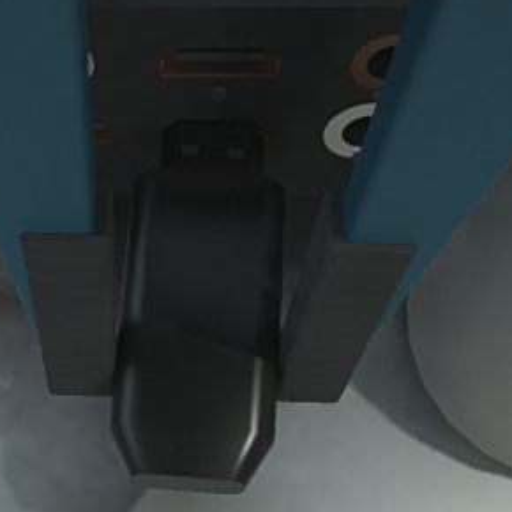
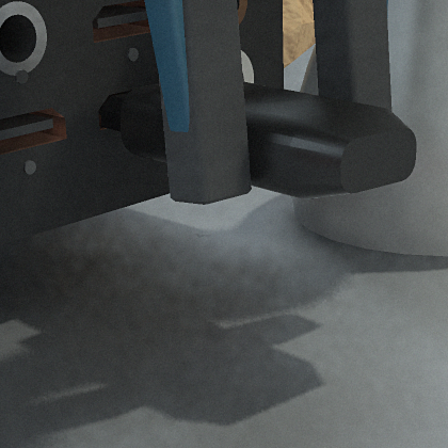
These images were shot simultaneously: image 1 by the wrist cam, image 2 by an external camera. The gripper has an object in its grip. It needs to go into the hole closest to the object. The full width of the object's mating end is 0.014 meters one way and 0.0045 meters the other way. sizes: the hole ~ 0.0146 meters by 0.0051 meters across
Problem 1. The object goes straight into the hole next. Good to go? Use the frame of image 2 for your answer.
Not yet. Tilt the object's back end 3 degrees further from the camera, pivoting on its tip. Turn it 2 degrees anticlockwise, as seen from its back end. Then slide it straight in.
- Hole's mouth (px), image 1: (214, 131)
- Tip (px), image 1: (213, 134)
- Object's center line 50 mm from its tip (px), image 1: (187, 482)
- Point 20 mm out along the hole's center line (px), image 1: (214, 263)
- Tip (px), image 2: (136, 106)
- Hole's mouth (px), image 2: (134, 105)
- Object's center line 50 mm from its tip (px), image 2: (378, 160)
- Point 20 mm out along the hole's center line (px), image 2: (226, 124)
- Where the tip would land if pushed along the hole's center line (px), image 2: (134, 105)
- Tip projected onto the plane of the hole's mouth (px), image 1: (213, 131)
